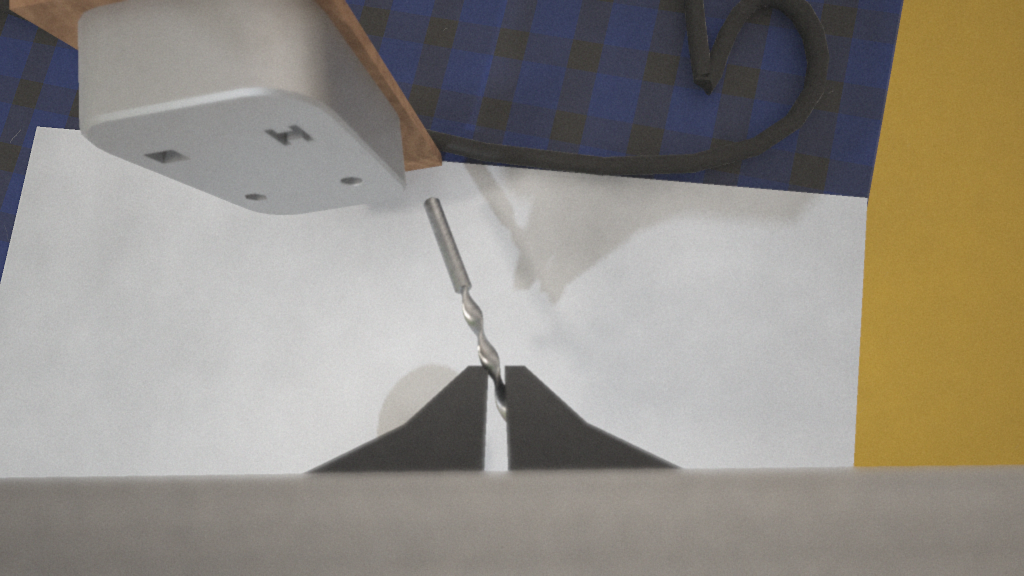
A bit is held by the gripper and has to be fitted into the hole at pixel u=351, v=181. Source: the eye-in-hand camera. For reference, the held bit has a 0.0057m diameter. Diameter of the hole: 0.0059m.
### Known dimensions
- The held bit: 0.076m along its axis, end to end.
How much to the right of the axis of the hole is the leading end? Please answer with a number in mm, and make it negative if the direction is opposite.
+23
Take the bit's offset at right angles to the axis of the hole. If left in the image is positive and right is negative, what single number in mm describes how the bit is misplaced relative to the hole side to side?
-23 mm
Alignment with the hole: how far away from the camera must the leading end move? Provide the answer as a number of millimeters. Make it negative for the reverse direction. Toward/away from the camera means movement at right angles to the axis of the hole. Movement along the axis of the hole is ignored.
-18
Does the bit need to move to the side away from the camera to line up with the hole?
No
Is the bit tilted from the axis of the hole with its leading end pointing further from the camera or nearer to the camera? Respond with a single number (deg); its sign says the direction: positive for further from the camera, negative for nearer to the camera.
+16
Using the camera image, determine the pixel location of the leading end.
[431, 201]
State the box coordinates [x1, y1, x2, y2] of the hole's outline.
[340, 177, 362, 185]
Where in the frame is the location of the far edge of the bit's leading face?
[431, 205]
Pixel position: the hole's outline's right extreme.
[362, 181]
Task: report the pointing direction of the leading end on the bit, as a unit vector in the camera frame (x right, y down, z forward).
[-0.36, -0.87, 0.32]
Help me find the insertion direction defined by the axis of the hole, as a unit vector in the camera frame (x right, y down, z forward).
[-0.13, -0.99, 0.11]
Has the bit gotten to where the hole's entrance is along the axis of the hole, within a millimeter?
yes
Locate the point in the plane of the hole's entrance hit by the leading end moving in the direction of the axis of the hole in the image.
[430, 199]
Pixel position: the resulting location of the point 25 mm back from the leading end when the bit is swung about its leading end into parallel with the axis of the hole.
[439, 274]
